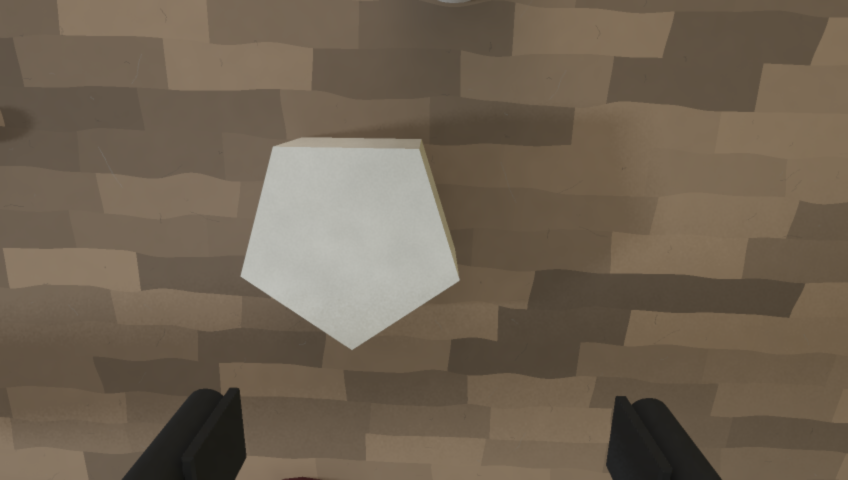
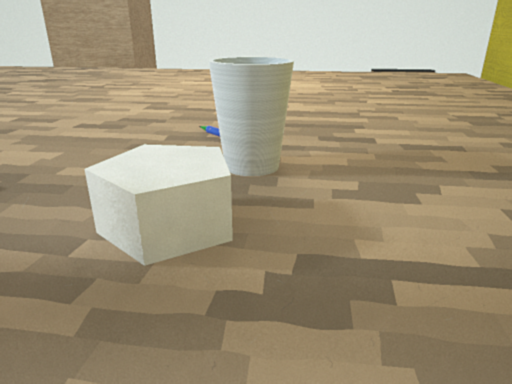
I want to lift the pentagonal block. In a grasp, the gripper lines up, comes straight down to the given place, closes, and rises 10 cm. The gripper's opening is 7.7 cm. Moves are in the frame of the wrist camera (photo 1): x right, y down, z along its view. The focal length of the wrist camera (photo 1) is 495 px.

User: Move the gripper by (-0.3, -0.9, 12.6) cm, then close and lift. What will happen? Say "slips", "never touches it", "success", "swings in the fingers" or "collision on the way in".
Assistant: collision on the way in

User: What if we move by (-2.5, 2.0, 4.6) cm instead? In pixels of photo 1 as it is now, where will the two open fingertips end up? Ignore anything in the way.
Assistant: (216, 433) and (470, 439)

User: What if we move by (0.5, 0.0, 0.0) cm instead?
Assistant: (267, 422) and (633, 430)

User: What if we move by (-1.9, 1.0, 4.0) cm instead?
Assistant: (230, 404) and (493, 409)

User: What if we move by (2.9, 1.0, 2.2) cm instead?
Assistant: (389, 429) and (691, 436)
